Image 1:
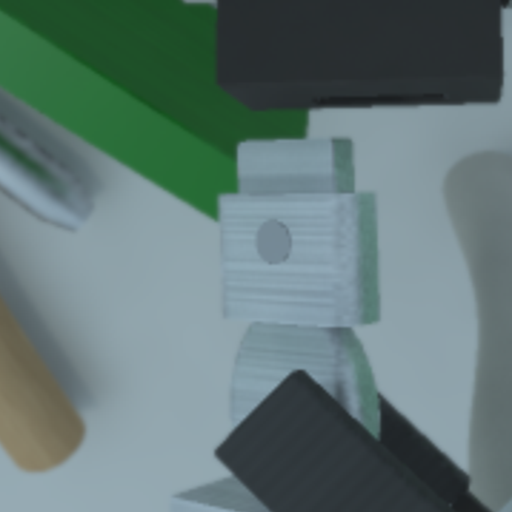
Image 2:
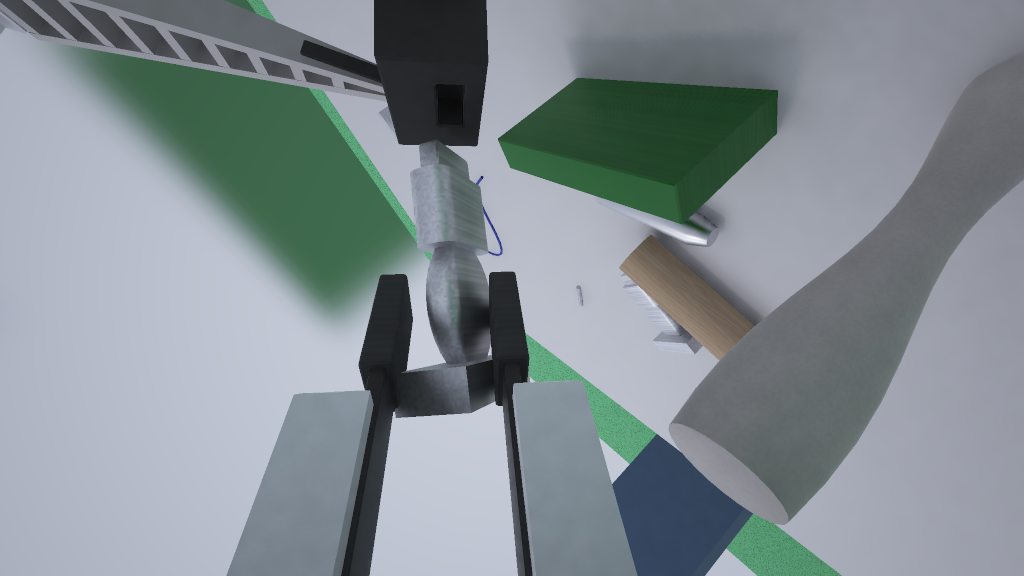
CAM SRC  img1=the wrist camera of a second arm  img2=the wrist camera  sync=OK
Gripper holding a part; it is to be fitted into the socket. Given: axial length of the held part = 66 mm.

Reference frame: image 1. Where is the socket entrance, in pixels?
(380, 99)

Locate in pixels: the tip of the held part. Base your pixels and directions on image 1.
(293, 139)

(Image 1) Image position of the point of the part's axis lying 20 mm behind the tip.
(297, 272)

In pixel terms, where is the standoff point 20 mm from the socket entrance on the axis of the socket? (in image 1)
(382, 231)

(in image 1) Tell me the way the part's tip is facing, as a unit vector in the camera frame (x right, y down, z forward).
[-0.03, -0.99, 0.12]

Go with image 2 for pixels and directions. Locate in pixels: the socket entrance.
(450, 108)

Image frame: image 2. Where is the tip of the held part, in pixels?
(444, 153)

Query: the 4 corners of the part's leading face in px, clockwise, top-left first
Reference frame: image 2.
(419, 144), (436, 139), (466, 161), (451, 165)

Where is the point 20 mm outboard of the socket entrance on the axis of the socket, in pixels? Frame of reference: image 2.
(452, 187)

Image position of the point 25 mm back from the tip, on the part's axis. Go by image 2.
(454, 243)

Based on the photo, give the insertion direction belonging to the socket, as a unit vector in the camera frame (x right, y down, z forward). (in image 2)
[-0.04, -0.99, 0.11]

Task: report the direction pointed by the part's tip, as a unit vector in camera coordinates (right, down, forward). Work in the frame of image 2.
[-0.13, -0.99, 0.10]

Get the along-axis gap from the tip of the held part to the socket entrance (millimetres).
6.0

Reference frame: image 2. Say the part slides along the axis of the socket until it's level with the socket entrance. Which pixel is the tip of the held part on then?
(444, 132)

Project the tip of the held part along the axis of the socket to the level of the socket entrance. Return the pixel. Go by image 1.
(293, 100)

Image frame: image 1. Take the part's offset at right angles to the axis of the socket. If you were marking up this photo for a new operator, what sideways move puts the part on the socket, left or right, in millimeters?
Right, 13.1 mm

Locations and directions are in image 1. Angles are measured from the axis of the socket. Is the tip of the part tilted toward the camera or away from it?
toward

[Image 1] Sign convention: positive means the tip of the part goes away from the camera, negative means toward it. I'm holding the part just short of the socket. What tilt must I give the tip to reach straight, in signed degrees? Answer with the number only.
5

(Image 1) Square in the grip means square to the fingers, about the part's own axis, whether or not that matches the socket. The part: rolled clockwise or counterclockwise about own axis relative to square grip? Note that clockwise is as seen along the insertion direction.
counterclockwise

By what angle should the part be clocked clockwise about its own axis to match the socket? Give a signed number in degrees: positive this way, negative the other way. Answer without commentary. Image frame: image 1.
28

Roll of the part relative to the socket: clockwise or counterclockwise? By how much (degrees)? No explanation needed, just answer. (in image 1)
28 degrees counterclockwise

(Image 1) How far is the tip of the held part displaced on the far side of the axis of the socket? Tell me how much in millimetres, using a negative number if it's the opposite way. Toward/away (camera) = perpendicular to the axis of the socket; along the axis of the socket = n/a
-0.2
